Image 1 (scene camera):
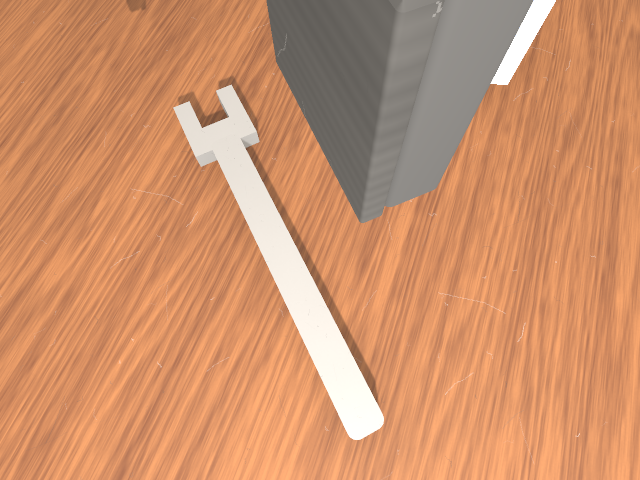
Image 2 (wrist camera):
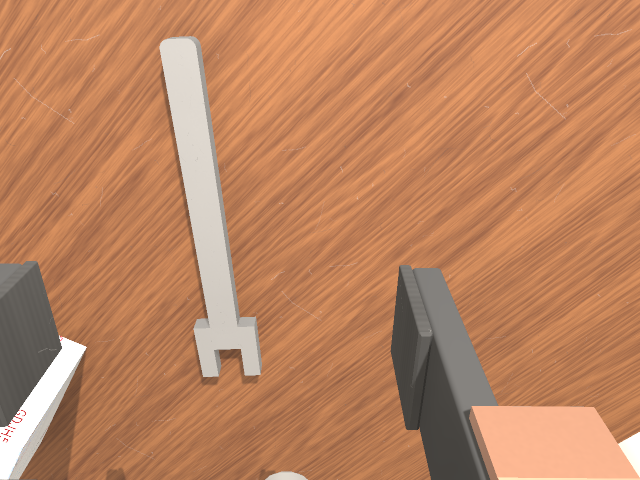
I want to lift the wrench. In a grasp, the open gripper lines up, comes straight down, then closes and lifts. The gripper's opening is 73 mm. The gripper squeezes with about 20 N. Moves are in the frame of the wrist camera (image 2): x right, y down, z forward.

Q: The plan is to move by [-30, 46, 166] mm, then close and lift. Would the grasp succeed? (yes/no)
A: yes
